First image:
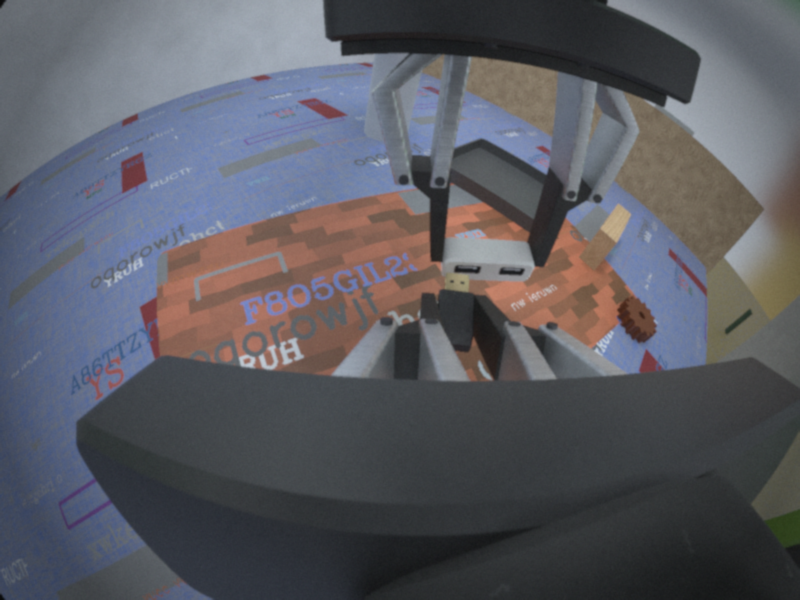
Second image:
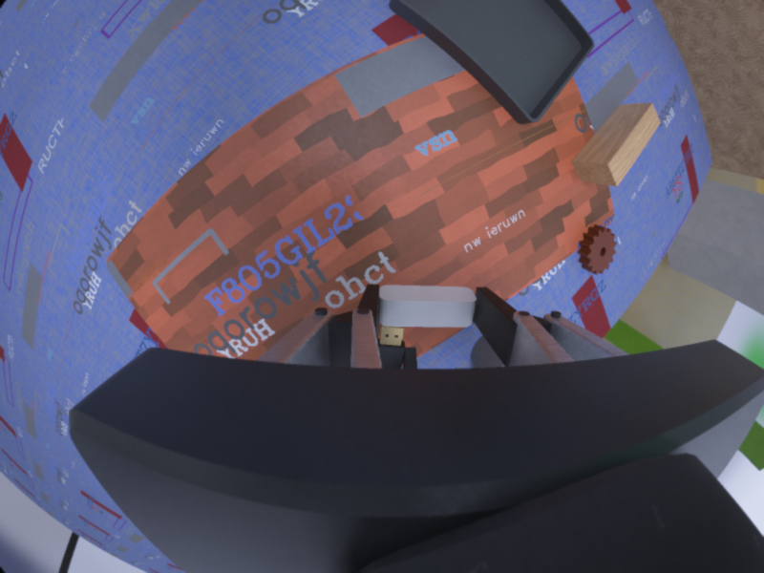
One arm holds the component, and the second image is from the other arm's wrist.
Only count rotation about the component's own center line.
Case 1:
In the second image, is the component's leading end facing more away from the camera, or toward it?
toward
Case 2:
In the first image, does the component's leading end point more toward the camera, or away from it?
away
